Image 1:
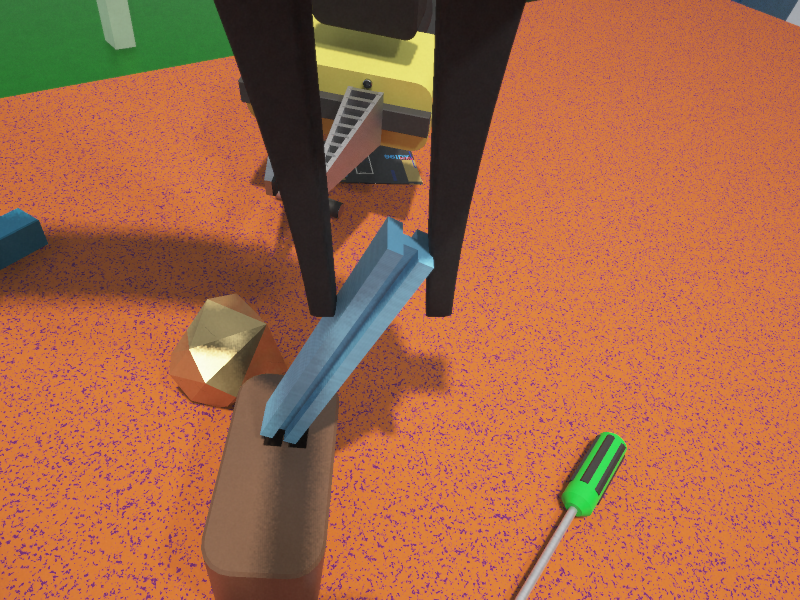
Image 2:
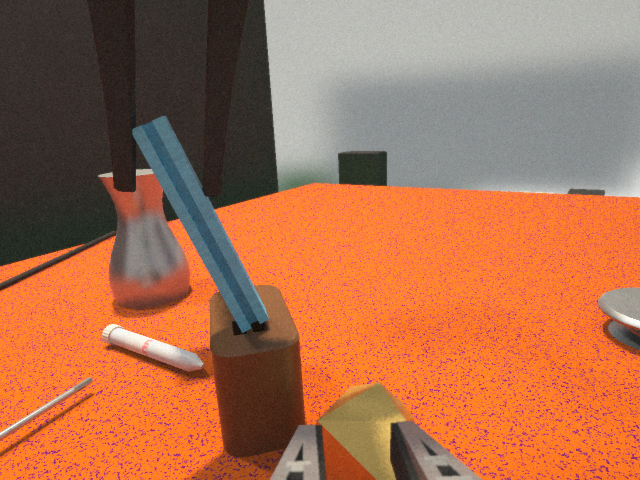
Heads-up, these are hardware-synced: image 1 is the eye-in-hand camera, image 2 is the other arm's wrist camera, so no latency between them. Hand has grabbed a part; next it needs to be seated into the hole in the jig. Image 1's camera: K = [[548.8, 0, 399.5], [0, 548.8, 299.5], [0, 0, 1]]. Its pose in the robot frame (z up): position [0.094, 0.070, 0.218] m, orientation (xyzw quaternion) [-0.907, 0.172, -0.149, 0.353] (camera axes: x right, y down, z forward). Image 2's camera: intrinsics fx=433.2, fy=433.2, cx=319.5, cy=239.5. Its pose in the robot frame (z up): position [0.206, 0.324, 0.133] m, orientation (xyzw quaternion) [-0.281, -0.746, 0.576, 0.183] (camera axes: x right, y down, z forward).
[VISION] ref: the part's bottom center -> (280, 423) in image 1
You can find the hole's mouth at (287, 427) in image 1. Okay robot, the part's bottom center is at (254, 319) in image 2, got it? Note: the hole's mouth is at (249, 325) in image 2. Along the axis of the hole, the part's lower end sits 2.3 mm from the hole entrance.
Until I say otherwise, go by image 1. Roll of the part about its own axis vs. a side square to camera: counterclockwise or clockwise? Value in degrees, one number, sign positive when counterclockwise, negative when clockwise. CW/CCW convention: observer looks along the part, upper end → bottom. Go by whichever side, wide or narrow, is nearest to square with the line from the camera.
+22
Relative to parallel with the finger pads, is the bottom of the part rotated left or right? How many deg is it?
29 deg left
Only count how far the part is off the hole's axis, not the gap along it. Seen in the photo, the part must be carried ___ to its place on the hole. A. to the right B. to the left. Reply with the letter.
A
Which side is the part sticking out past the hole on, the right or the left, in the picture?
left
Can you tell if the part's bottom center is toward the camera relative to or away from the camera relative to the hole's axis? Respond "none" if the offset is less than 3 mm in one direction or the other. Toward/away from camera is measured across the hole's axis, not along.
none
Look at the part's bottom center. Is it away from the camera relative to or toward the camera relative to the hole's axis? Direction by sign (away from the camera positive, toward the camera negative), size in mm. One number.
0
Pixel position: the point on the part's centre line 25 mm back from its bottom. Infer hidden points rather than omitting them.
(308, 385)
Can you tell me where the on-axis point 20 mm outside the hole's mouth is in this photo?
(287, 394)
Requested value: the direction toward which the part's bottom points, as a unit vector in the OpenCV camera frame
[-0.48, 0.62, 0.62]
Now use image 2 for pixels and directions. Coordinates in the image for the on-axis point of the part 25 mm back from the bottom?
(228, 272)
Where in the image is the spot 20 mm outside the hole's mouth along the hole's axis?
(244, 282)
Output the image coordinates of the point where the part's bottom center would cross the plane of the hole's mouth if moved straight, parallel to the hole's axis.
(254, 324)
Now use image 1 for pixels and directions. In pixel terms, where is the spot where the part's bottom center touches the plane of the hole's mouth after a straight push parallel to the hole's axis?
(280, 427)
